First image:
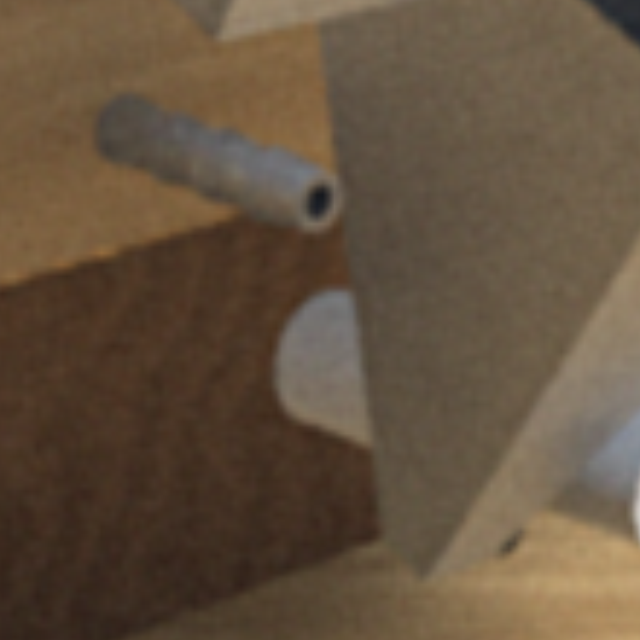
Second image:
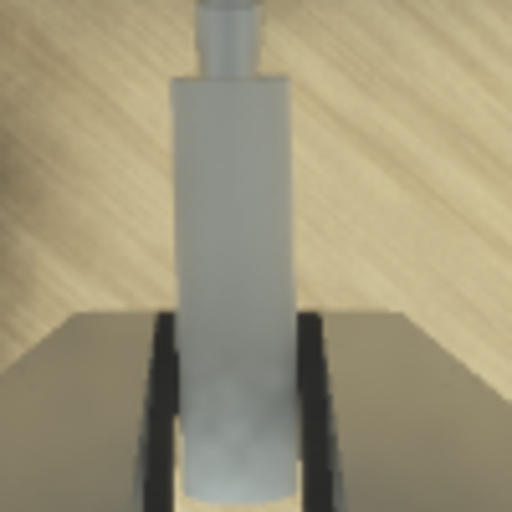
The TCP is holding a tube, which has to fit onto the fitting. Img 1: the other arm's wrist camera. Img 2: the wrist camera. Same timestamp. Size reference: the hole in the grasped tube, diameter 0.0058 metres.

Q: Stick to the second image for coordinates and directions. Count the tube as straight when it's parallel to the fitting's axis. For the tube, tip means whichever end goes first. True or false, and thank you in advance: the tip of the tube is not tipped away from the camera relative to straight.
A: False

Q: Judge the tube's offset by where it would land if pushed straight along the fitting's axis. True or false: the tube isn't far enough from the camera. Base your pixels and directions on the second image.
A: False
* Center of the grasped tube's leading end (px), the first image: (321, 354)
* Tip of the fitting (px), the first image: (319, 201)
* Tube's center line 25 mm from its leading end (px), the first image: (594, 452)
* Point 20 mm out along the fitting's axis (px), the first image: (532, 280)
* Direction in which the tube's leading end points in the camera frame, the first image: [-0.65, -0.18, 0.74]
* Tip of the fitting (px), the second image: (228, 77)
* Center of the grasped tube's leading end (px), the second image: (230, 75)
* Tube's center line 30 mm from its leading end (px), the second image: (240, 456)
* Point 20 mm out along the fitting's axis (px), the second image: (229, 355)
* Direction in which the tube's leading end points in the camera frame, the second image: [-0.03, -0.99, -0.11]
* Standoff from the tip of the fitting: 0.06 cm
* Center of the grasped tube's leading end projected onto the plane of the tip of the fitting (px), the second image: (230, 67)
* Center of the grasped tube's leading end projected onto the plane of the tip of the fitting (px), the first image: (314, 352)

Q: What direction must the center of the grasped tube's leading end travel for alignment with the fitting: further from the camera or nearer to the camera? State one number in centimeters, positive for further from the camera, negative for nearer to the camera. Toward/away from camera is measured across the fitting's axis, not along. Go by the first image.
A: -0.53
